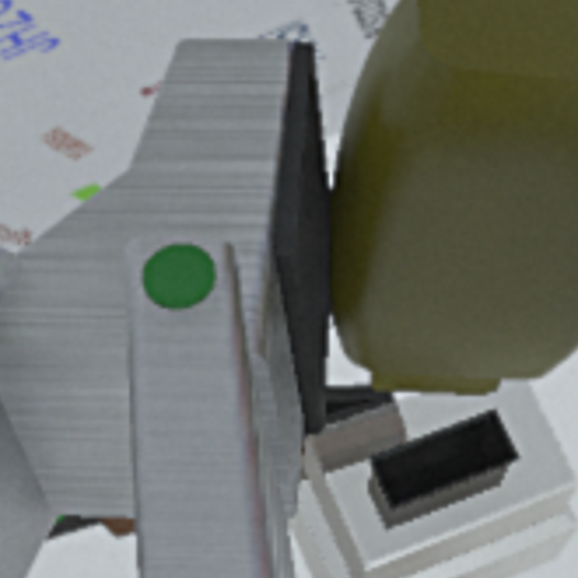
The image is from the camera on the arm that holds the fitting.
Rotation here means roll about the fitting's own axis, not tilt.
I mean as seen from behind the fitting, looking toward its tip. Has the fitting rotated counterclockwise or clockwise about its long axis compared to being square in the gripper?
counterclockwise

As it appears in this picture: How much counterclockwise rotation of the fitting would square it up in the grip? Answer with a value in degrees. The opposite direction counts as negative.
-3.8
